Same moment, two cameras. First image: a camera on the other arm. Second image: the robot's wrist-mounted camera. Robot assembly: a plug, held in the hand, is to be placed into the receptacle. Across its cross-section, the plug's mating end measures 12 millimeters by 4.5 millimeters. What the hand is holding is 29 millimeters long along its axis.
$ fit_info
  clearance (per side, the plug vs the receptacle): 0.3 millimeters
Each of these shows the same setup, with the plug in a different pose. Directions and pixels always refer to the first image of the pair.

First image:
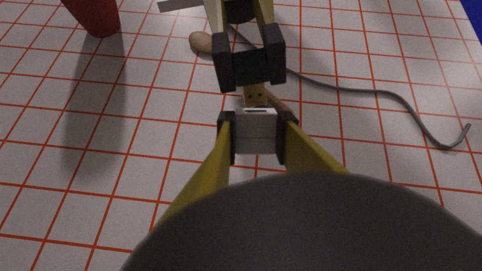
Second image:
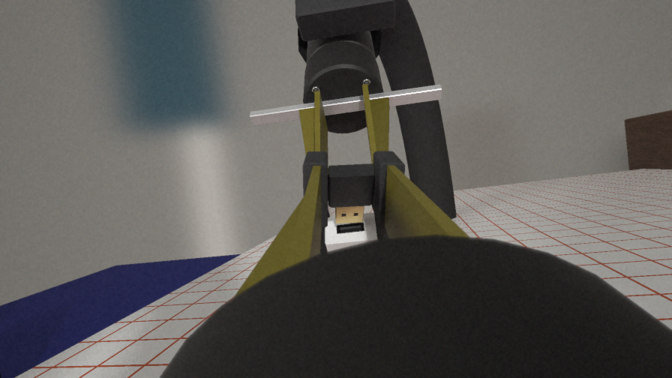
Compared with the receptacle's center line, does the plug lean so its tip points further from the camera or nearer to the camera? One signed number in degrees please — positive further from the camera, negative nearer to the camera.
1

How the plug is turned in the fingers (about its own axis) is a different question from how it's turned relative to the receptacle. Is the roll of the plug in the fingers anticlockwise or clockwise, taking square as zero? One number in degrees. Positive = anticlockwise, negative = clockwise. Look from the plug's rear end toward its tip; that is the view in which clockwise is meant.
4

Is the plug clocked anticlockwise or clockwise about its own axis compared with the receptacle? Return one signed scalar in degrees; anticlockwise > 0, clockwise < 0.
4

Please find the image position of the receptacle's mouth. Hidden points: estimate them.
(255, 110)

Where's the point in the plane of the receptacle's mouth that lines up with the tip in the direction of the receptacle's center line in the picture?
(255, 111)

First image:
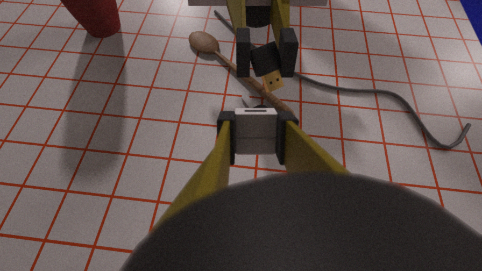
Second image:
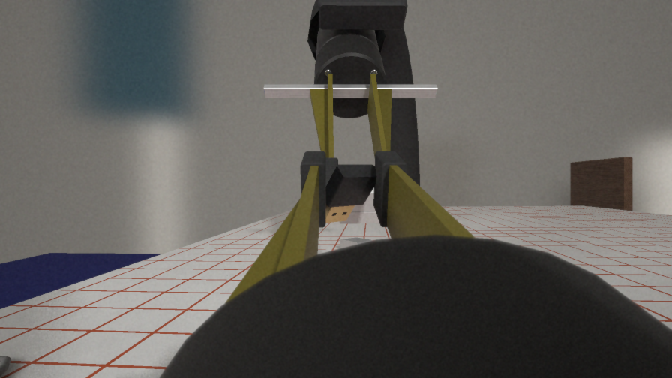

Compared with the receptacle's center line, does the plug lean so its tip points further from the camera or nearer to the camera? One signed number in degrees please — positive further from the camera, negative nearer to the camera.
3

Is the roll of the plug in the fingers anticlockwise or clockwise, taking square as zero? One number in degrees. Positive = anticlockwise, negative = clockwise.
23

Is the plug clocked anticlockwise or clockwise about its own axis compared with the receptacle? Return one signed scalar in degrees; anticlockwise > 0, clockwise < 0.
23

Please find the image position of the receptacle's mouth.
(255, 110)

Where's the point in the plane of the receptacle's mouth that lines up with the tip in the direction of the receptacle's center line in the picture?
(274, 100)

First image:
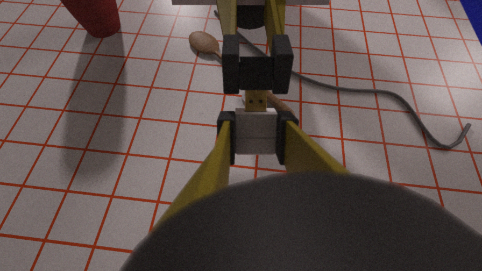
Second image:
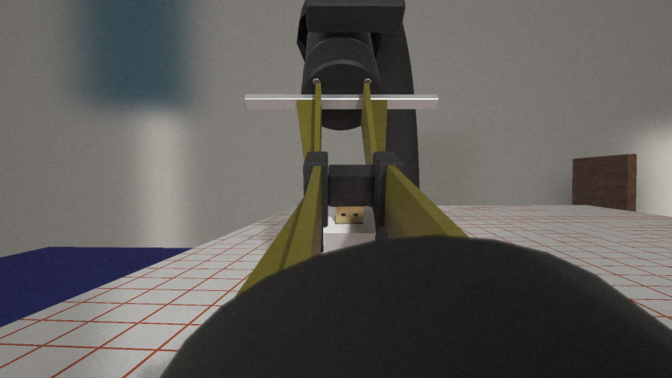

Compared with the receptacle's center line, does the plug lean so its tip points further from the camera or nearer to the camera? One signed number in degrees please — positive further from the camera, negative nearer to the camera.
0

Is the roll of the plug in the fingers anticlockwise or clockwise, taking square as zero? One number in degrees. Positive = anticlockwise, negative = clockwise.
0

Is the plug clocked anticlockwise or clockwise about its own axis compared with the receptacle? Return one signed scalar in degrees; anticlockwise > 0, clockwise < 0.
0

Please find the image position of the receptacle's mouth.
(255, 110)

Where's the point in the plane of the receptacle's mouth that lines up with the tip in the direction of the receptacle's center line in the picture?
(255, 110)

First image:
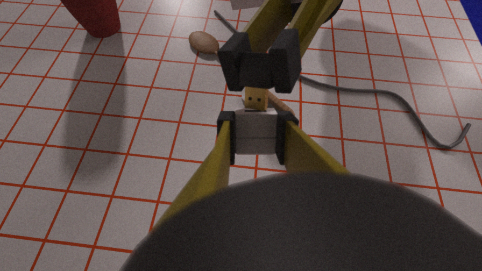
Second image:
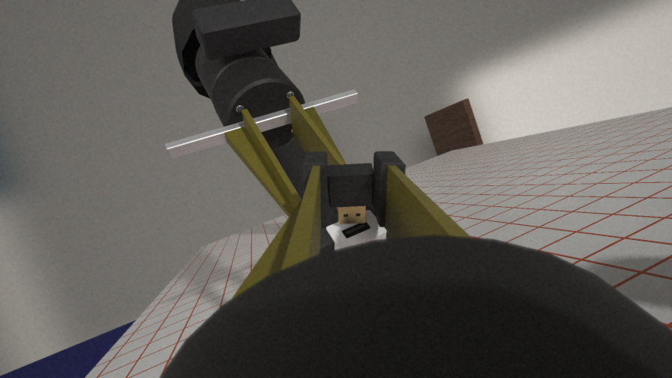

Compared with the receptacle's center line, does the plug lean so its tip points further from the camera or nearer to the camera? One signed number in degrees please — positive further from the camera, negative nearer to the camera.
2

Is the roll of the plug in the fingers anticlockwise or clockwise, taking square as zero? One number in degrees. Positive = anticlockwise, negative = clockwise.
0

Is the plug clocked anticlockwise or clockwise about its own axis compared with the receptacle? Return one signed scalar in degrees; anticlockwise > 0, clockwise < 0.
-27

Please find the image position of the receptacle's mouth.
(255, 110)

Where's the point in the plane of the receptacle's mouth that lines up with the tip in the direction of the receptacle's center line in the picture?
(255, 112)
